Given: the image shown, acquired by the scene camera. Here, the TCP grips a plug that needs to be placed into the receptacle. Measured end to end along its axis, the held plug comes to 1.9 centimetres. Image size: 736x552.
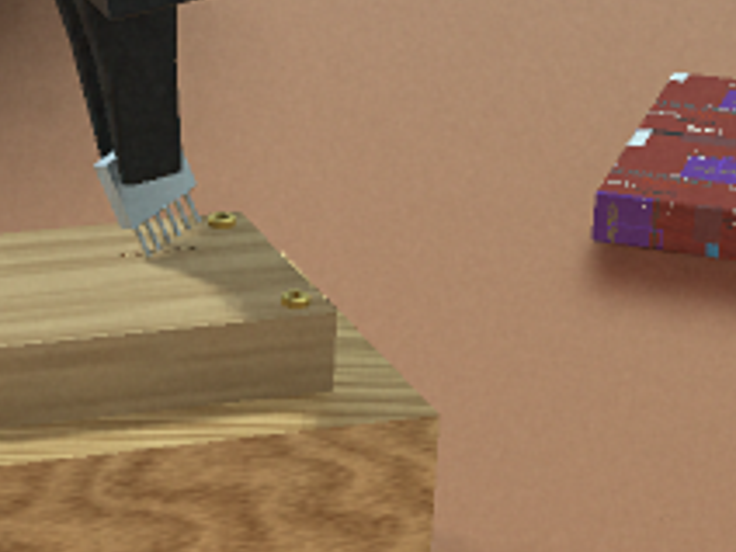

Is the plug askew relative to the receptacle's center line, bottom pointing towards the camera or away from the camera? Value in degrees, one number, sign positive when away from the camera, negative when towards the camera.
-2
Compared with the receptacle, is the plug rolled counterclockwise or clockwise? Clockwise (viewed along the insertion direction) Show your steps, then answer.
Across its bottom, its midline runs from (147, 258) to (199, 221)
Matched to the receptacle, that would run from (140, 256) to (207, 222)
So it's rolled about 25° counterclockwise
=> counterclockwise
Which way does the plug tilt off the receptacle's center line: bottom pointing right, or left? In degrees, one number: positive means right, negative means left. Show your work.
Bottom at (173, 239)
10 mm back along its center line: (152, 189)
If it were straight, that would be at (175, 186)
The difference has a component of 22.9 px left
At about 5.69 px/mm, that's 22.9 / 5.69 = 4.0 mm
Its top leans asin(4.0 / 10) = 24° that way, so its bottom points right
=> 24
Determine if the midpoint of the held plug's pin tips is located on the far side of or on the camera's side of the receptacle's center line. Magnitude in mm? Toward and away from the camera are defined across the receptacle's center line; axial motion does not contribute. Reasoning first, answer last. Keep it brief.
Bottom at (173, 239), receptacle at (158, 251)
Gap along the axis ≈ 2.1 mm
Pushed straight in, it lands at (173, 250)
Its miss has a component of 0.7 px away from the camera
Scale that way ≈ 2.04 px/mm
Offset = 0.7 / 2.04 = 0.3 mm
=> far side, 0.3 mm
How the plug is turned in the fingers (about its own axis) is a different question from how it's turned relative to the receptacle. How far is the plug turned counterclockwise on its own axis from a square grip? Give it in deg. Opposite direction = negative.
26
